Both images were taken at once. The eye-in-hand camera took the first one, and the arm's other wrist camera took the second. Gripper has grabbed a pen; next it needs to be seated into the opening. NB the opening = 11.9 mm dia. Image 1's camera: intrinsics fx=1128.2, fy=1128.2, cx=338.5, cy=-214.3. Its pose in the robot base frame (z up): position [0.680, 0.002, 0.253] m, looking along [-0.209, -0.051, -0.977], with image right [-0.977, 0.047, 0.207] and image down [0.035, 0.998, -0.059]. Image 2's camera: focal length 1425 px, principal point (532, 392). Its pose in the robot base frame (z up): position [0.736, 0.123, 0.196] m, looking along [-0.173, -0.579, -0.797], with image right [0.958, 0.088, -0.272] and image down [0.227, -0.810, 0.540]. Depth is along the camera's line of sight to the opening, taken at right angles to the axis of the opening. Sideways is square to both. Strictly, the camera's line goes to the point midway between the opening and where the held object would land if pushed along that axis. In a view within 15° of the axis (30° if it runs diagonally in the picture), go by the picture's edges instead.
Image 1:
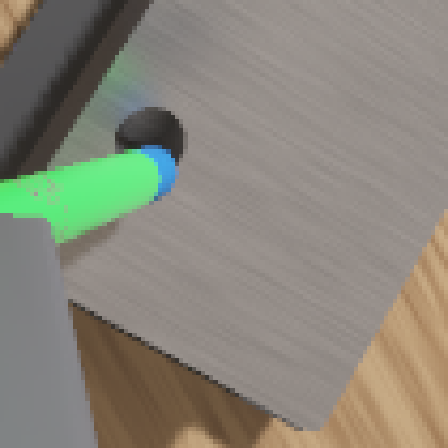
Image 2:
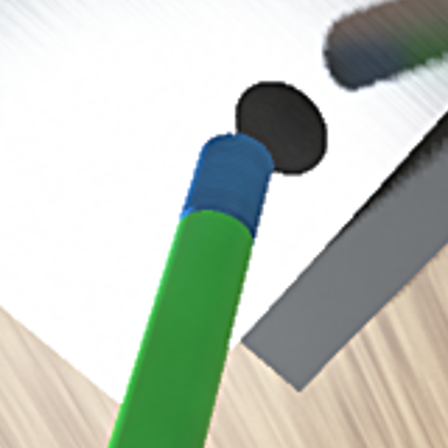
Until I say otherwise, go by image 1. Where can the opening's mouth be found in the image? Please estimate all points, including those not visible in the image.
(150, 142)
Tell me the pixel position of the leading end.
(152, 172)
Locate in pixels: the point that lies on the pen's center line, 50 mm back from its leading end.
(58, 205)
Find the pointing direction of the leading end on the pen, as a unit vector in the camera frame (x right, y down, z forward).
[0.06, 0.25, 0.97]
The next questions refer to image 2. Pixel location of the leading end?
(237, 156)
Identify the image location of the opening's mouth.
(280, 128)
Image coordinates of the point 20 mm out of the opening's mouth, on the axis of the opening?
(201, 204)
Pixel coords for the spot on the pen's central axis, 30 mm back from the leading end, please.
(181, 357)
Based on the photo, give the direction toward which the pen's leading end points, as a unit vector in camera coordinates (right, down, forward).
[0.04, -0.74, 0.68]
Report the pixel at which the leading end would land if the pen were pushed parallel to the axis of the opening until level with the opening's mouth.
(282, 114)
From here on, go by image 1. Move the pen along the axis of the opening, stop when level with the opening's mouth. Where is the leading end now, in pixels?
(149, 153)
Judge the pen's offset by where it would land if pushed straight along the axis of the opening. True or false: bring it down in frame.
False
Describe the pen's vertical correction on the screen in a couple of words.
Move it up
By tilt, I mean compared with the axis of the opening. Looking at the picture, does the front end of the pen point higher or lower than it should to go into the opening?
lower
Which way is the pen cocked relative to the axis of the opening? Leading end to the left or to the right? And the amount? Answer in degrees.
right, 15.1°
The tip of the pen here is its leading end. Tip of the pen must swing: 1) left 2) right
1
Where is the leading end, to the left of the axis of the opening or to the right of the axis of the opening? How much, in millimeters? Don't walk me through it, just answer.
0 mm
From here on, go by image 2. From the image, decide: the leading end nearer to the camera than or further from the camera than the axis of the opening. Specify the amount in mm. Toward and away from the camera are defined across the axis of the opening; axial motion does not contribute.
nearer, 2 mm
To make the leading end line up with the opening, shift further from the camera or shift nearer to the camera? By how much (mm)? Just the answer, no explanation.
further, 2 mm
